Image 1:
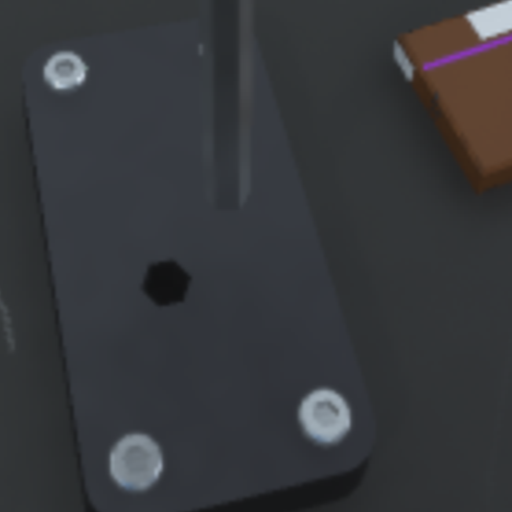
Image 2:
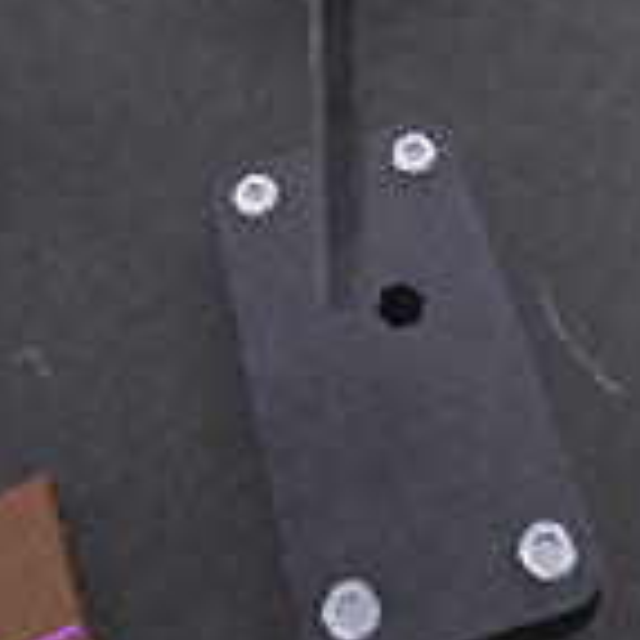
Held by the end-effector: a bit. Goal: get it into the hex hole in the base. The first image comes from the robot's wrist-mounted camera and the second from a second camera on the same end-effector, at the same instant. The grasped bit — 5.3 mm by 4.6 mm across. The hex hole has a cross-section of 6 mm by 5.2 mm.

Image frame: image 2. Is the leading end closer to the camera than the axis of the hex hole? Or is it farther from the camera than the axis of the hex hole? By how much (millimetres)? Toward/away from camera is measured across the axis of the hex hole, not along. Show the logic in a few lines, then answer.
Image 2: leading end at (339, 291), hex hole at (400, 305)
Image 1: leading end at (227, 192), hex hole at (166, 282)
Let g be the gap along the axis, d the offset away from image 2's camera, and s the offset to the right in image 2
s ≈ -6.7 mm
In image 2 it looks 1.9 mm out along the axis: 0.47 g + 0.88 d + 0.04 s = 1.9
In image 1 it looks 9.7 mm out along the axis: 0.46 g - 0.88 d - 0.11 s = 9.7
Solving: g = 12.0 mm, d = -3.9 mm
Answer: Closer, 3.9 mm
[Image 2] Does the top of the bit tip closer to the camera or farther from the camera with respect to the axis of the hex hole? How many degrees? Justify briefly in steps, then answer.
Leading end at (339, 291)
30 mm back along its center line: (338, 130)
If it were straight, that would be at (318, 134)
The difference has a component of 2.5 px farther from the camera
At about 8.82 px/mm, that's 2.5 / 8.82 = 0.3 mm
Its top leans asin(0.3 / 30) = 1° that way, so its leading end points closer to the camera
Answer: Farther, 1°
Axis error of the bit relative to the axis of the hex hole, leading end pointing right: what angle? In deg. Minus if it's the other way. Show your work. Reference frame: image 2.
Leading end at (339, 291)
30 mm back along its center line: (338, 130)
If it were straight, that would be at (318, 134)
The difference has a component of 20.6 px right
At about 10.3 px/mm, that's 20.6 / 10.3 = 2.0 mm
Its top leans asin(2.0 / 30) = 4° that way, so its leading end points left
Answer: -4
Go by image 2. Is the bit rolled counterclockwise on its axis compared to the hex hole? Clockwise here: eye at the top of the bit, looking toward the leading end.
No
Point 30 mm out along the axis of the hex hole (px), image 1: (176, 137)
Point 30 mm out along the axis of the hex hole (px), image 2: (388, 161)
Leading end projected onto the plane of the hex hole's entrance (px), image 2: (346, 344)
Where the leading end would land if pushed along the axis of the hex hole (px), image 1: (220, 247)
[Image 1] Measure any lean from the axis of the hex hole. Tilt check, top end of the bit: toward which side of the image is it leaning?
Left
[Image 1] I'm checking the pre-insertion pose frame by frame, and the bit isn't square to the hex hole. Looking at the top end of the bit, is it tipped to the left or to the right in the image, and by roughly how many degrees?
To the left, about 4°
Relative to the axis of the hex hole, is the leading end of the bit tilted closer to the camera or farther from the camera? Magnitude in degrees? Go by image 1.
Farther, 1°
